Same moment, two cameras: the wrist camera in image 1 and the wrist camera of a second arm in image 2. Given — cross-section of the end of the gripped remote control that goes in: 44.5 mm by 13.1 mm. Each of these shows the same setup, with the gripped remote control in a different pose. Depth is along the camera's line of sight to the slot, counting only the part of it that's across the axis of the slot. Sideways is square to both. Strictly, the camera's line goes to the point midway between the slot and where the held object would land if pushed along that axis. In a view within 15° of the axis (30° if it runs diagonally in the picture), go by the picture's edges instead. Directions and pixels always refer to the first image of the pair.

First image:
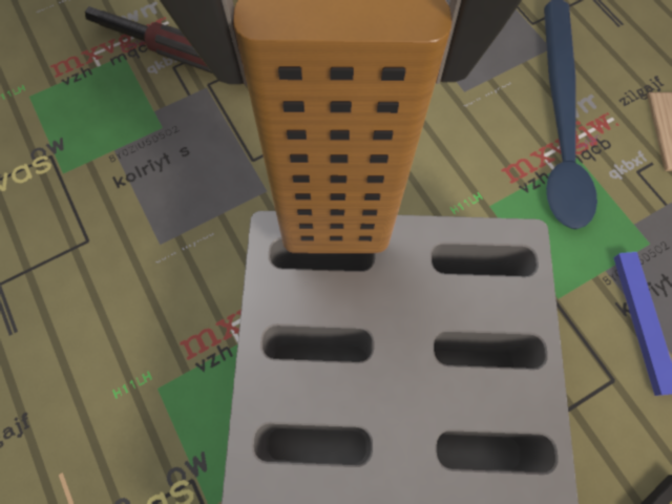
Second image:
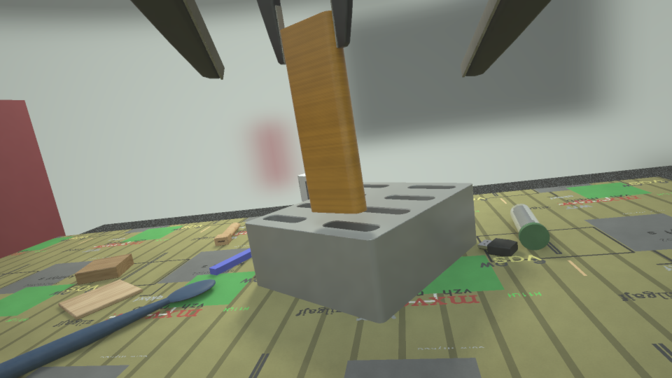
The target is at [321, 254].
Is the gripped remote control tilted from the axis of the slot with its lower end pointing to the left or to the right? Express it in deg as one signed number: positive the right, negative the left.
-1
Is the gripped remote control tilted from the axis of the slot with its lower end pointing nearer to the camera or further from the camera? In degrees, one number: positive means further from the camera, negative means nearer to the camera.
0
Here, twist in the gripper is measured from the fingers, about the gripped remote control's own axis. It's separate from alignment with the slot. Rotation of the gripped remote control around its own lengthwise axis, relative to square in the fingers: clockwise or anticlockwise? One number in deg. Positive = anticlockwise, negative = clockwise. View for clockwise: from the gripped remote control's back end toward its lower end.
0
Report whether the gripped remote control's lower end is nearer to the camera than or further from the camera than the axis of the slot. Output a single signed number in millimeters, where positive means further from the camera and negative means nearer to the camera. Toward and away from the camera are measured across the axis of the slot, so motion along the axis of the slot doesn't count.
2.5
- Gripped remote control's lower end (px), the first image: [335, 238]
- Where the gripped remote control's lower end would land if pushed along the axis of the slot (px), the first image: [336, 247]

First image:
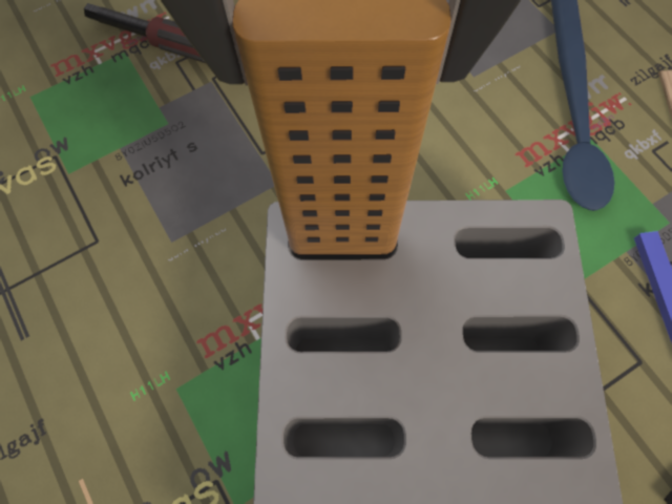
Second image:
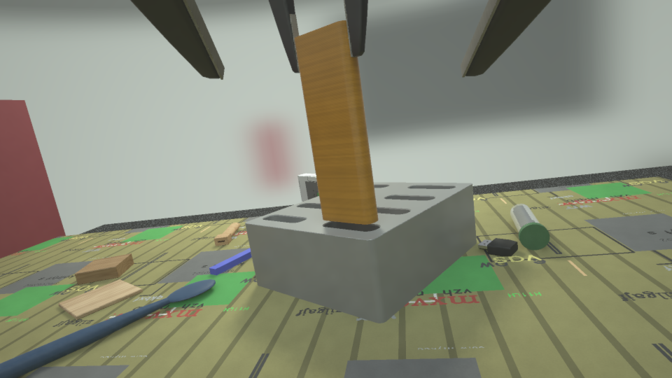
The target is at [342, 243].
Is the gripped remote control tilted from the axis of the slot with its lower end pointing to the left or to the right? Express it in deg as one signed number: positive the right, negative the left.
0
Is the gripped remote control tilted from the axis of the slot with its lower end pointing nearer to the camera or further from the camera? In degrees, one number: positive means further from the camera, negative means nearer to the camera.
0
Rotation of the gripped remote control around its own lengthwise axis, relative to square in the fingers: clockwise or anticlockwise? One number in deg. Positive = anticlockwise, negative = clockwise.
0
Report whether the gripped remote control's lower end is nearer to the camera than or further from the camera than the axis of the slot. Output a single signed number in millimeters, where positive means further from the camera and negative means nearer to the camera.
0.0
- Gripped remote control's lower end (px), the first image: [342, 239]
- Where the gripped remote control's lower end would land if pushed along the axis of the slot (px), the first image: [342, 243]

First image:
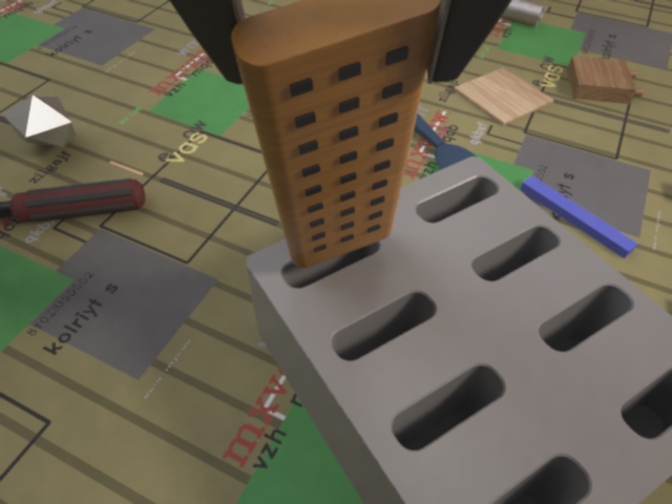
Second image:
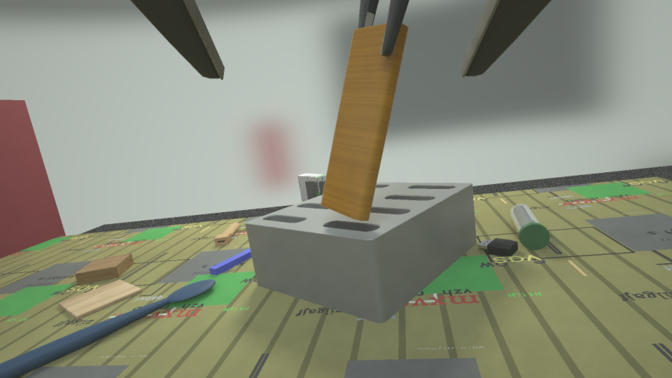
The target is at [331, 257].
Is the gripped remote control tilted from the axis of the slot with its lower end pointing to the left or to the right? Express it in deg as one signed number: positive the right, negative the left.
1
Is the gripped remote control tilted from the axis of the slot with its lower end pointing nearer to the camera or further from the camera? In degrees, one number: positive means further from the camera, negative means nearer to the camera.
20
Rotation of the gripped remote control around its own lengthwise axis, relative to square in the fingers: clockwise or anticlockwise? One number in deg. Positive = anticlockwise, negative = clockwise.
21
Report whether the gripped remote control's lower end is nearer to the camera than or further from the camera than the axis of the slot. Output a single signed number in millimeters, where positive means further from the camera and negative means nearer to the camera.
2.4
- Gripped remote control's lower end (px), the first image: [340, 239]
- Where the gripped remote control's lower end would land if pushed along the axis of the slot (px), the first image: [340, 253]

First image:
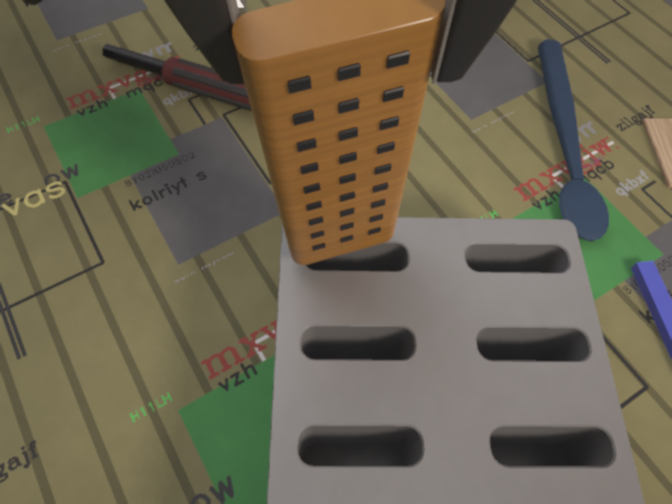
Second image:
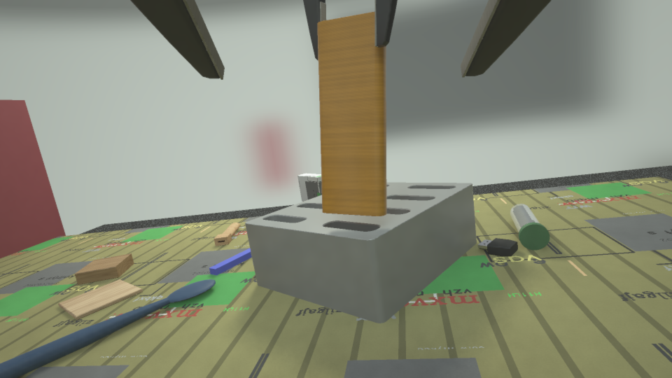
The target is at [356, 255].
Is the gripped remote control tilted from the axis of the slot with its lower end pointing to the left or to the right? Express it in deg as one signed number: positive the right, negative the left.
2
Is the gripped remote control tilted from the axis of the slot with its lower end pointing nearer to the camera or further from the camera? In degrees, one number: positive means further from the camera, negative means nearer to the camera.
8
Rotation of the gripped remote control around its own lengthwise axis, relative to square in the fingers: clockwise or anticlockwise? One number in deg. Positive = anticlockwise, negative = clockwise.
17
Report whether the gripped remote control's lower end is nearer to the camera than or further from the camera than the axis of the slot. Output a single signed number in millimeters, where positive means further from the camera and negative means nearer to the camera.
1.6
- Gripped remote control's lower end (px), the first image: [341, 239]
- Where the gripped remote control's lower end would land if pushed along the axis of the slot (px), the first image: [340, 251]

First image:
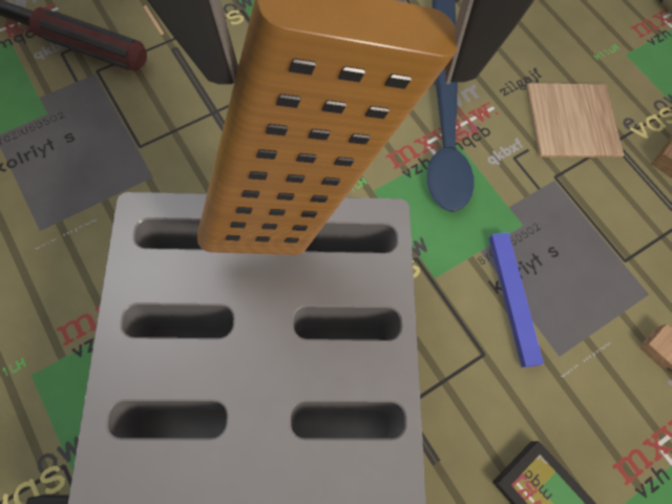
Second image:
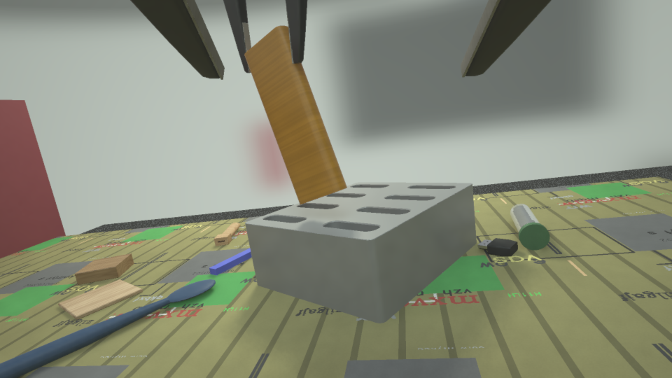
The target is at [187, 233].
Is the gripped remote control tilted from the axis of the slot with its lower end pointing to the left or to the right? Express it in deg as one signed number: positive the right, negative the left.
-15
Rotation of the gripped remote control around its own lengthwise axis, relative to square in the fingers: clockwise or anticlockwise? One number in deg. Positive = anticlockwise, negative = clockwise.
5
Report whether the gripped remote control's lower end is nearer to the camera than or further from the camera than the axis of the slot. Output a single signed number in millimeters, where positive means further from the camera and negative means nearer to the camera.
-20.5
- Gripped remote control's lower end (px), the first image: [253, 239]
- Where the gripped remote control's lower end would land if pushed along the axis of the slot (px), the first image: [257, 254]
